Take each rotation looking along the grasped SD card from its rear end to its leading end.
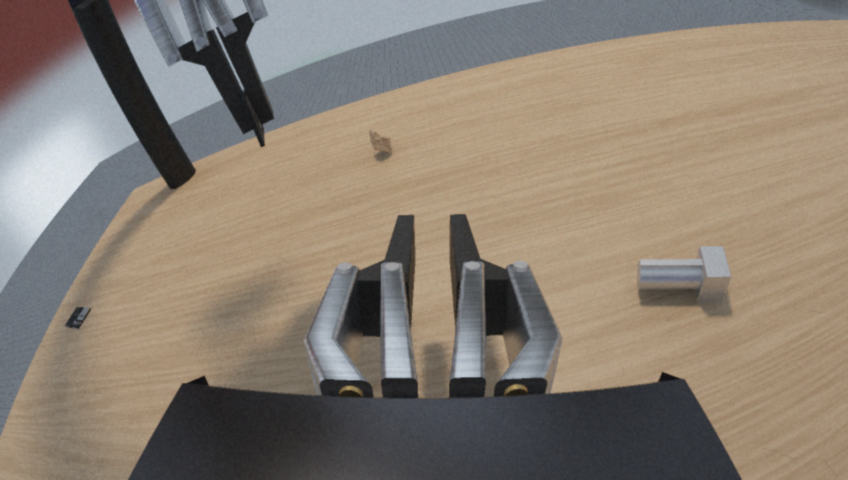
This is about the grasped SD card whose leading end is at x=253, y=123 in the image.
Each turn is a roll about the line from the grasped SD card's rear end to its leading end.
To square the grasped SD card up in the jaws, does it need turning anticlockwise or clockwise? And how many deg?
clockwise, 4 degrees

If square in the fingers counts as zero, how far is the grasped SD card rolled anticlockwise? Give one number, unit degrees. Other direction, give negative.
+4
